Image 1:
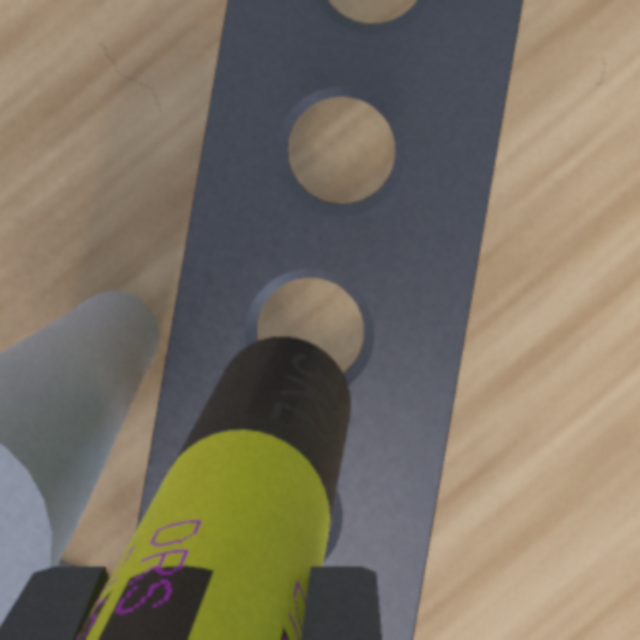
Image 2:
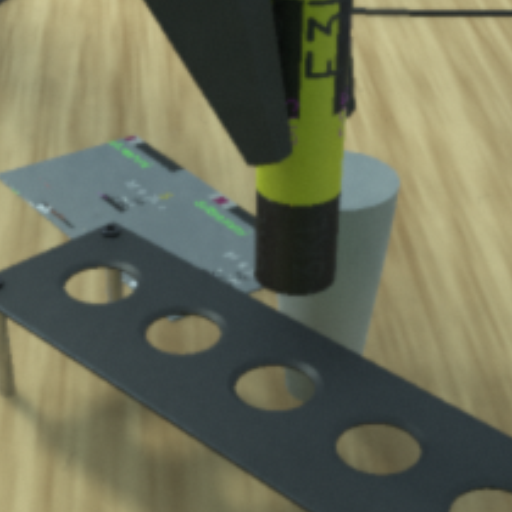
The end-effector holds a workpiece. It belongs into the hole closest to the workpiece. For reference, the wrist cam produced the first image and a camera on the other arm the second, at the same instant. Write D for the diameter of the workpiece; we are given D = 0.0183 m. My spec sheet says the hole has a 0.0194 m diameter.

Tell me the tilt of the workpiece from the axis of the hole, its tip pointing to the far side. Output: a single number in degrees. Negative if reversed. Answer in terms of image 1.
-1.5

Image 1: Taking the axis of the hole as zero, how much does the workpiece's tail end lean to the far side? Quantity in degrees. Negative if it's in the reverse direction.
1.5

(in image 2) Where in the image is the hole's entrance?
(275, 383)

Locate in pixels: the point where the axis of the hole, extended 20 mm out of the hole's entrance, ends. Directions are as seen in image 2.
(277, 314)

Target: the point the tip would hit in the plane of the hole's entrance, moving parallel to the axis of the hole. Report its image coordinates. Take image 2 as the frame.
(290, 392)

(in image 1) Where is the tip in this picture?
(284, 401)

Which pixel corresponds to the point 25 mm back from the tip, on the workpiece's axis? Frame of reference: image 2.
(299, 173)

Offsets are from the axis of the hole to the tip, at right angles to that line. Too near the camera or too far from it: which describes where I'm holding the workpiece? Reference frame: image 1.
Too near the camera.

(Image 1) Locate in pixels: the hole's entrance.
(309, 333)

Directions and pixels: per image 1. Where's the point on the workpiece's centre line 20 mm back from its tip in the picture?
(248, 502)

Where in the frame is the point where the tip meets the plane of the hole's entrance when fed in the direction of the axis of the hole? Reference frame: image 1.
(313, 306)

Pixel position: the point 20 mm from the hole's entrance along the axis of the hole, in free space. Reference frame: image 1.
(292, 391)

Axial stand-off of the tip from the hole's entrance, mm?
32.2 mm

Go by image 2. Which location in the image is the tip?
(294, 277)

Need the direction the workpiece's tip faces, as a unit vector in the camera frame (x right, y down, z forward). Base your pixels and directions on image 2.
[-0.02, 0.80, 0.60]
